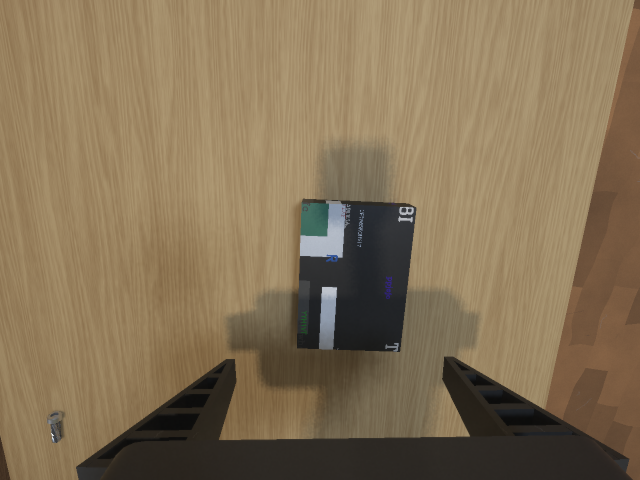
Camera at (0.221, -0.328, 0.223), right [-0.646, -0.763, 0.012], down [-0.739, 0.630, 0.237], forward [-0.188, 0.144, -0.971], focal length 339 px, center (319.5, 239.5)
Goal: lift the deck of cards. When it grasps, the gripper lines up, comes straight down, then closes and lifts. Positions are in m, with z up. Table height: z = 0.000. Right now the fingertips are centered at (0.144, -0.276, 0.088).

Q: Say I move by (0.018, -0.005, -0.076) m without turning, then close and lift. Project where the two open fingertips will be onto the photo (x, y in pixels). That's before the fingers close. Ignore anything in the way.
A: (249, 276) and (392, 275)

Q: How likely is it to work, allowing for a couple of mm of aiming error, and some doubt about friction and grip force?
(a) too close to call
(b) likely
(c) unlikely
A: c

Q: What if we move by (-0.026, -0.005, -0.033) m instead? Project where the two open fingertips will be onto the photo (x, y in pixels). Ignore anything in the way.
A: (288, 360) and (455, 358)

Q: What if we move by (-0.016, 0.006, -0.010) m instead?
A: (254, 385) and (445, 383)

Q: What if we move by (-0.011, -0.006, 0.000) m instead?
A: (262, 378) and (468, 376)
